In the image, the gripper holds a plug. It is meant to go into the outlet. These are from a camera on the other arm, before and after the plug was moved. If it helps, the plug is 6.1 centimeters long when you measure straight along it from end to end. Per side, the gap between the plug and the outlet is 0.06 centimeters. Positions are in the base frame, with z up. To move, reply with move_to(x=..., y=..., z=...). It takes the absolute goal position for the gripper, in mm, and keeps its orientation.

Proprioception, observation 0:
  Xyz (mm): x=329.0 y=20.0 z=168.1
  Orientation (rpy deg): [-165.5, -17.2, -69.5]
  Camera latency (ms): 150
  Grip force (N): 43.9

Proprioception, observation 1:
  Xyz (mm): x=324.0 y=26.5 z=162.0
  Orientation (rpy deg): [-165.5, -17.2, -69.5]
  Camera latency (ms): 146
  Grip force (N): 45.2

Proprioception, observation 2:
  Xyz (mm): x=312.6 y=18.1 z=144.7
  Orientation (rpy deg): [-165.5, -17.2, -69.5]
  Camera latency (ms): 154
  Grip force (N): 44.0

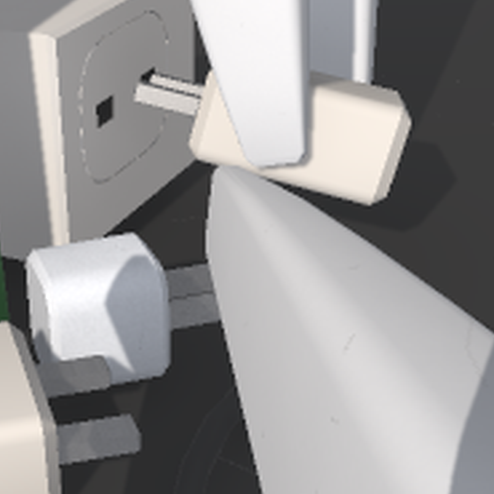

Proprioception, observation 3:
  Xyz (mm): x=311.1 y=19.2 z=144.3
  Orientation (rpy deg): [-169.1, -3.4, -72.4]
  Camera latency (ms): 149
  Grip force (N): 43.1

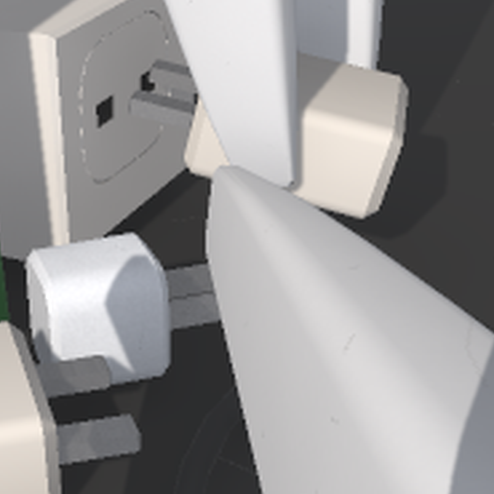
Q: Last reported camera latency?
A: 149 ms
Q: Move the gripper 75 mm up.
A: move_to(x=311.1, y=19.2, z=219.3)
